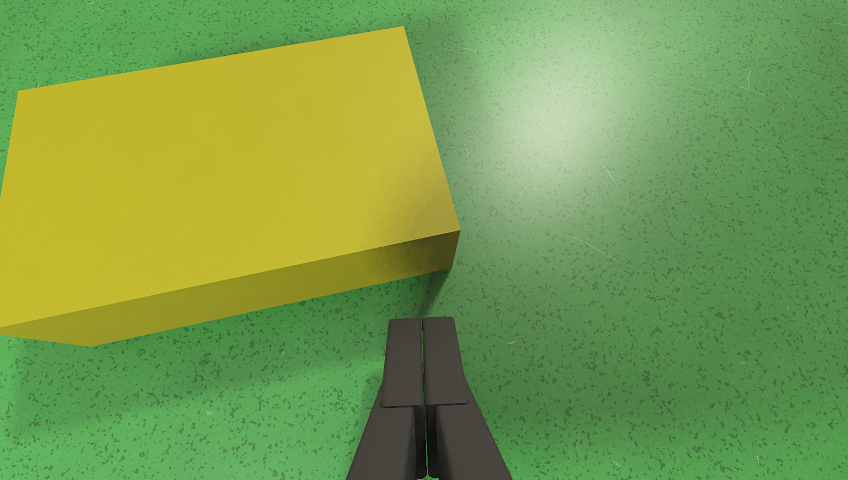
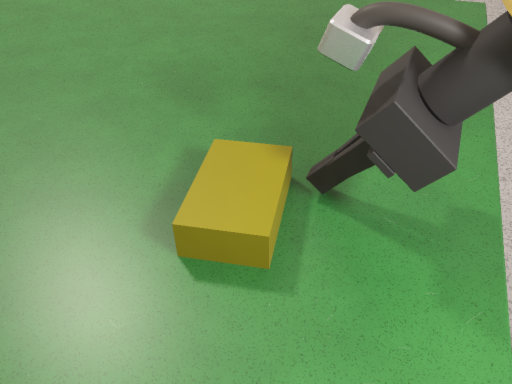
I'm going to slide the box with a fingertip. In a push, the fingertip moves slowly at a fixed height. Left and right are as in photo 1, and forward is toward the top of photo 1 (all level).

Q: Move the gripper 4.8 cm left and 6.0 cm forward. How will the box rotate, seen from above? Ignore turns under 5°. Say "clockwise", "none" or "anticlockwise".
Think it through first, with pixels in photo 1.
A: The push goes from (422, 349) to (272, 155).
In photo 1, it goes mostly up.
The center of mass is at (248, 184). Projected to the push's height, it's at (256, 194).
The push's line passes right of the center of mass.
Pushing up, right of the center of mass, turns it counterclockwise.
Answer: anticlockwise
